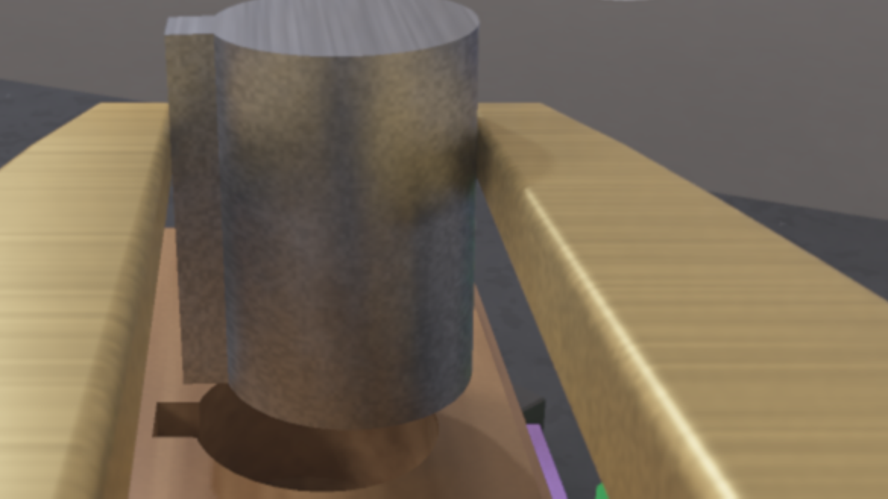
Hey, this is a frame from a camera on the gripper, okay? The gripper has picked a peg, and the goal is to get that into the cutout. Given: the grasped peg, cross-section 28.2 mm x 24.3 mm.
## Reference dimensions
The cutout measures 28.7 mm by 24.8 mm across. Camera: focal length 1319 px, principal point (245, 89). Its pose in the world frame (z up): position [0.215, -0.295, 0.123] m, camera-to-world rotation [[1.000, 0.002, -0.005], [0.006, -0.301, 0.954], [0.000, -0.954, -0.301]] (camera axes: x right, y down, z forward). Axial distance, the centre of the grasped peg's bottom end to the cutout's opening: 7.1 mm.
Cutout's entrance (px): (315, 419)
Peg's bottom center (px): (347, 363)
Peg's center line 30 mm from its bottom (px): (343, 71)
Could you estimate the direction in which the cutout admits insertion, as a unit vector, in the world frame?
[0.00, 0.00, -1.00]
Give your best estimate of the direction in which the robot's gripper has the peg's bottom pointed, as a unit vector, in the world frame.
[0.03, -0.01, -1.00]
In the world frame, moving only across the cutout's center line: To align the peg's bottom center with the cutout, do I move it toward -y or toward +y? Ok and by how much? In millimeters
+y, 1 mm
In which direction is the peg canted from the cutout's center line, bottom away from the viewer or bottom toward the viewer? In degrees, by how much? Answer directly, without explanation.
Toward, 0.3 degrees
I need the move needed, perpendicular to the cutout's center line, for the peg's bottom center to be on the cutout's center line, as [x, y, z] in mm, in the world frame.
[-3.0, 1.1, 0.0]
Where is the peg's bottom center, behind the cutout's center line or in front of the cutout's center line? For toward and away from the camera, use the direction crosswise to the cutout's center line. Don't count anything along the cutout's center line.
In front
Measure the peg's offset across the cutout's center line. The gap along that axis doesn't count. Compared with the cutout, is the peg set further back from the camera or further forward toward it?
Further forward
